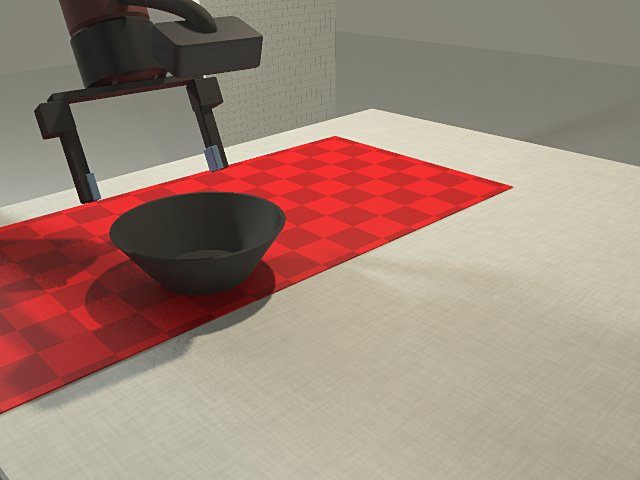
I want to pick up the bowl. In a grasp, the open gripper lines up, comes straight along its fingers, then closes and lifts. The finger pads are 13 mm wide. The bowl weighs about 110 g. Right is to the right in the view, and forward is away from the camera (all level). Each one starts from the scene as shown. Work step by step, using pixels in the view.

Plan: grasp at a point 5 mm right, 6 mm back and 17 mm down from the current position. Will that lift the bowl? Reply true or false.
Open fingertips: (106, 223) and (220, 192)
Their height above the table: 40 mm
Way in: clear.
The fingers overlap it by 8 mm from their tips.
They meet a corner or a slope.
That's too steep for friction to hold.
Answer: false

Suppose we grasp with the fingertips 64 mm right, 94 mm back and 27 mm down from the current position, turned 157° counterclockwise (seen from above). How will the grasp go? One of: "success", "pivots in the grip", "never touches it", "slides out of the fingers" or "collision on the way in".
Open fingertips: (148, 274) and (293, 254)
Their height above the table: 30 mm
Way in: a finger hits the bowl at (145, 258).
Answer: collision on the way in
